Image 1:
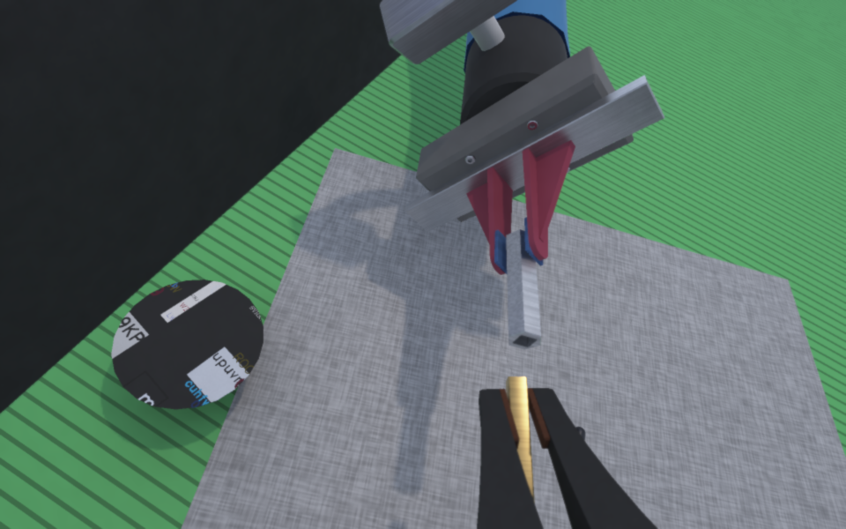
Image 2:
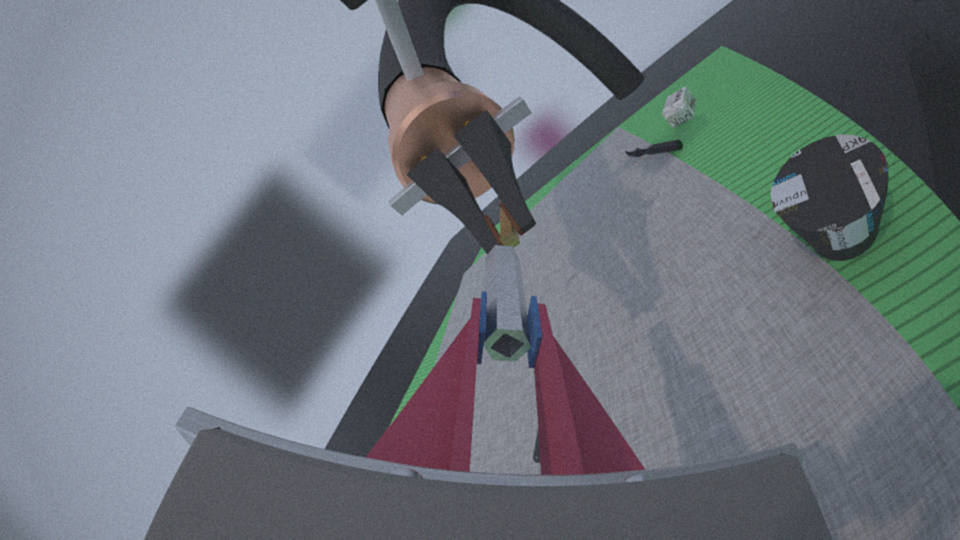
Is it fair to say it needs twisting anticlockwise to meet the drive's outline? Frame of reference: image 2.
No
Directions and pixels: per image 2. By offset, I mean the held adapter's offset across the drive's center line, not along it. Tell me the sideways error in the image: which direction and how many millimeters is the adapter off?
Left, 3.4 mm
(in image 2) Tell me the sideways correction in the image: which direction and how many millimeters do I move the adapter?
Right, 3.4 mm
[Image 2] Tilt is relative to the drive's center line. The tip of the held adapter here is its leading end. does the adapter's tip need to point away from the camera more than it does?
yes
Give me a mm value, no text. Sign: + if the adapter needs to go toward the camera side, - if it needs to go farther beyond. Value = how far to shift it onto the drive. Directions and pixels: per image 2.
1.7
